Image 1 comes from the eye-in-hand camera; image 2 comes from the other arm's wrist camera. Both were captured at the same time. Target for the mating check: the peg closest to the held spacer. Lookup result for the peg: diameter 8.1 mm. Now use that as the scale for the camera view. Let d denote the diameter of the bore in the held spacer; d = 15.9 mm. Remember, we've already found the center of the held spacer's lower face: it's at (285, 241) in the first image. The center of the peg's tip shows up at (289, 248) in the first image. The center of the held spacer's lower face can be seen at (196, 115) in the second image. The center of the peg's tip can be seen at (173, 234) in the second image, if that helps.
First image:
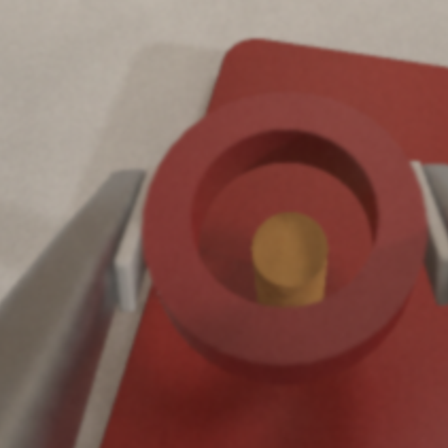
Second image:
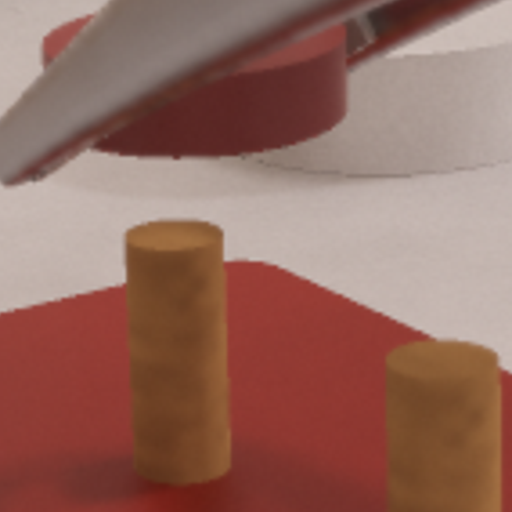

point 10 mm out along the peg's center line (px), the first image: (289, 207)
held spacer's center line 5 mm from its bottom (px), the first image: (285, 217)
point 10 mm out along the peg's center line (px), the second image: (168, 115)
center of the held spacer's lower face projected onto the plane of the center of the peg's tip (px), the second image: (201, 244)
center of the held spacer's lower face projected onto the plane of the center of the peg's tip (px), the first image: (286, 282)

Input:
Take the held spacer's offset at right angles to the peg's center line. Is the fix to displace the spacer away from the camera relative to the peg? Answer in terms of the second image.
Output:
Yes

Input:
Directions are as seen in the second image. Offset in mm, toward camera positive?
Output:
2.9 mm

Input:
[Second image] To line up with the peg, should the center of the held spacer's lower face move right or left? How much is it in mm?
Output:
2.2 mm left

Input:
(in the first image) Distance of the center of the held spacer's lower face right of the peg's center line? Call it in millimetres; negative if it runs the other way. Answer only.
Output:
-0.4
